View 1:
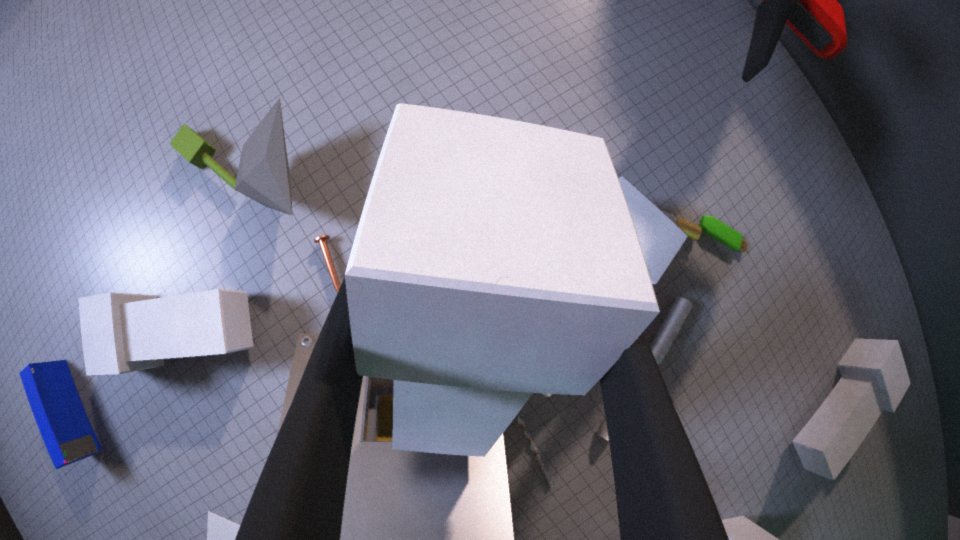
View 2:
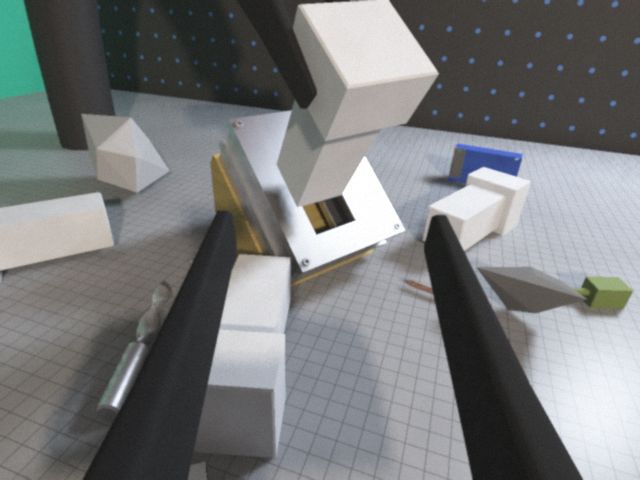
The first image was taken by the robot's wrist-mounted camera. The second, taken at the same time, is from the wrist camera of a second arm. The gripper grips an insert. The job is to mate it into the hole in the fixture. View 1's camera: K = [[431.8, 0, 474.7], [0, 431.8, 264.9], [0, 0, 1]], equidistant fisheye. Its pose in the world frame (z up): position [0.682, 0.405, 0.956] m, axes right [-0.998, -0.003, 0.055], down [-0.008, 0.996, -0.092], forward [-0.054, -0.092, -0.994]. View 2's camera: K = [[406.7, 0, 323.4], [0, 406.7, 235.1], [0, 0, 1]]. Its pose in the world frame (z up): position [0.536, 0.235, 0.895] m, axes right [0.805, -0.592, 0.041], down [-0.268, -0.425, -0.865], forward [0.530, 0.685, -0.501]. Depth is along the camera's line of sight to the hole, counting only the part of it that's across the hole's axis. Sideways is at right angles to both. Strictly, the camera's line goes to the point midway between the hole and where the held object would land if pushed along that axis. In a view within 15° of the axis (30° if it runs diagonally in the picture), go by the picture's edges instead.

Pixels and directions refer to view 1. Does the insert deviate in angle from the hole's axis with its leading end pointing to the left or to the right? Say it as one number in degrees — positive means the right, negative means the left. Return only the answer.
-7.3
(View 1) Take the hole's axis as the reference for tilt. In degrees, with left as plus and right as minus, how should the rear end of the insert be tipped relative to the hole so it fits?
+7.3°
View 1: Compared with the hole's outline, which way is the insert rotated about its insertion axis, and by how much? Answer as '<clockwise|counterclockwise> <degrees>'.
clockwise 4.0
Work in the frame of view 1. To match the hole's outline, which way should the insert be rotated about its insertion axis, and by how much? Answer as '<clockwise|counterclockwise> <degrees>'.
counterclockwise 4.0
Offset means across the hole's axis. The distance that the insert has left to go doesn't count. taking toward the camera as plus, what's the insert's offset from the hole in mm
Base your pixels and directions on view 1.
+17 mm
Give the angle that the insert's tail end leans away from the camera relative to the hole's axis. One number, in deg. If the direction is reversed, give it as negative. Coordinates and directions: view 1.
-7.9
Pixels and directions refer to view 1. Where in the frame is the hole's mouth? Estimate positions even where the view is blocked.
[406, 402]
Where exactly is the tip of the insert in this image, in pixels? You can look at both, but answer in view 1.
[441, 412]
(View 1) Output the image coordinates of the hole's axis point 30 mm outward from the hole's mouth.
[397, 366]
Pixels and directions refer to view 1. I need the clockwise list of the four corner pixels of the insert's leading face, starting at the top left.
[403, 371], [482, 379], [481, 454], [395, 447]
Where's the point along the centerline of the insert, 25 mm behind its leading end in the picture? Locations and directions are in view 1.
[448, 387]
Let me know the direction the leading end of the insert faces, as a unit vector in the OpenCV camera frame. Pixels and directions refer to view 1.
[-0.17, 0.64, 0.75]
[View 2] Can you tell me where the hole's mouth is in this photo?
[325, 204]
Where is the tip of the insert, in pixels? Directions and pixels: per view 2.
[309, 180]
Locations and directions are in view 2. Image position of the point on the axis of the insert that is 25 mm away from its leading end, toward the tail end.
[318, 158]
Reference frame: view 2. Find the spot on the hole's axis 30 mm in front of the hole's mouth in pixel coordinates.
[345, 185]
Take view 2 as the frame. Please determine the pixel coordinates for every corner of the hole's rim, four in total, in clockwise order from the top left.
[294, 188], [333, 178], [355, 220], [316, 233]
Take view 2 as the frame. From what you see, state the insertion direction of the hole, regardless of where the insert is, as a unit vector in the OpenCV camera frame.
[-0.44, 0.38, 0.81]
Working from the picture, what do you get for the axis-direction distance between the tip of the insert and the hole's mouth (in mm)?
18
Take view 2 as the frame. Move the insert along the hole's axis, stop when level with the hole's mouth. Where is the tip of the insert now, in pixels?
[299, 192]
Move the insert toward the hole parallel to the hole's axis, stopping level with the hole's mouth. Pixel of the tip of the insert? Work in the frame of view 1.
[443, 430]
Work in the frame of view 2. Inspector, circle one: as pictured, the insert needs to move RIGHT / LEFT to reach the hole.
Right
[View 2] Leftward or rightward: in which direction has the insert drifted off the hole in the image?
Leftward
